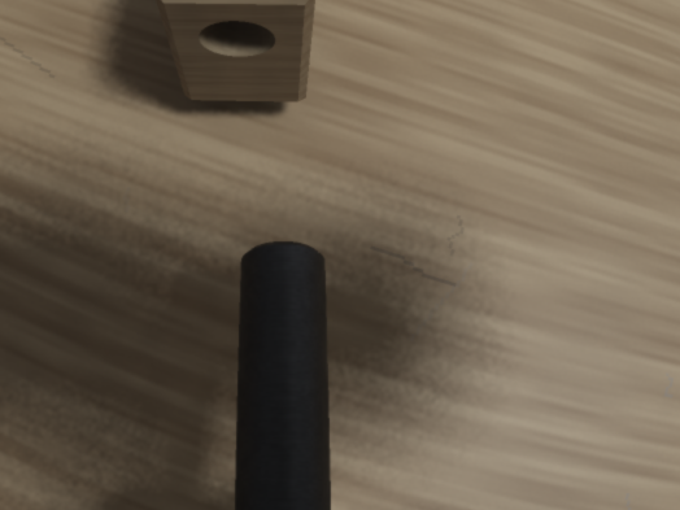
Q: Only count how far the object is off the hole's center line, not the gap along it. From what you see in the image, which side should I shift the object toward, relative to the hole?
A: The left

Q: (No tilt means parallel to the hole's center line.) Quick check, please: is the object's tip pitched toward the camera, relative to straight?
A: No

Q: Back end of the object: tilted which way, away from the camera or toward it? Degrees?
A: Toward the camera, 14°
